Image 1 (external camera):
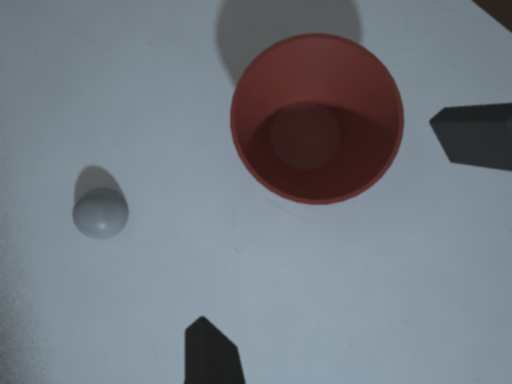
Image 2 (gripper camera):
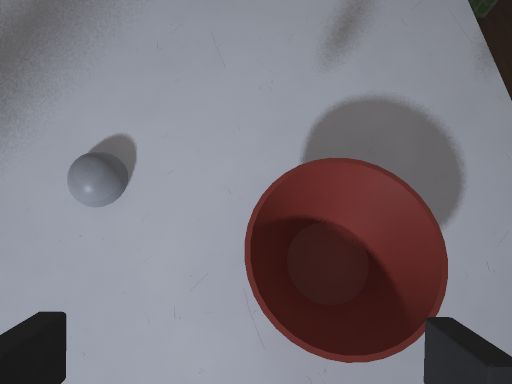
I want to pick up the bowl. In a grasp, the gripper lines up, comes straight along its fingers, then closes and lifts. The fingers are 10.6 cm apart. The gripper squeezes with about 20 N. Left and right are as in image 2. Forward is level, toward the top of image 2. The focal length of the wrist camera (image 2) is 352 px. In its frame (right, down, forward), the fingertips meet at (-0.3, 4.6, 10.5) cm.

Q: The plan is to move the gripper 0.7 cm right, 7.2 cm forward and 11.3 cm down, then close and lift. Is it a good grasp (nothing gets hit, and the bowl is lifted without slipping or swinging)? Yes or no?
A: No

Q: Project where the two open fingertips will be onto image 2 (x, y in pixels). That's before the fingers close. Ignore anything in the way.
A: (179, 213) and (337, 216)

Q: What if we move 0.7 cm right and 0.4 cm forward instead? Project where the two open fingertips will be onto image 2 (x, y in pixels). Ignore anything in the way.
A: (94, 331) and (445, 336)

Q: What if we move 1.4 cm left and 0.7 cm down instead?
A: (33, 344) and (371, 348)

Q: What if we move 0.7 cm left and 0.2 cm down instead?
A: (47, 345) and (397, 349)

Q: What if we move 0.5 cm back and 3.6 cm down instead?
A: (110, 352) and (382, 355)
